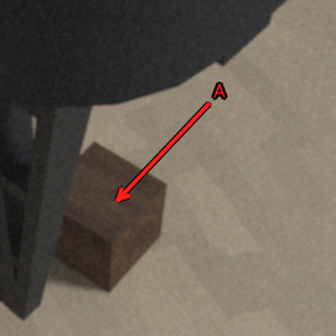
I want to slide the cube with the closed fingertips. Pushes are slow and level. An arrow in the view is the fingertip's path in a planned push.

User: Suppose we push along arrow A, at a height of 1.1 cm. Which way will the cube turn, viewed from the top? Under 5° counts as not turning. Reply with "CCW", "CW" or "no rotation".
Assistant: no rotation
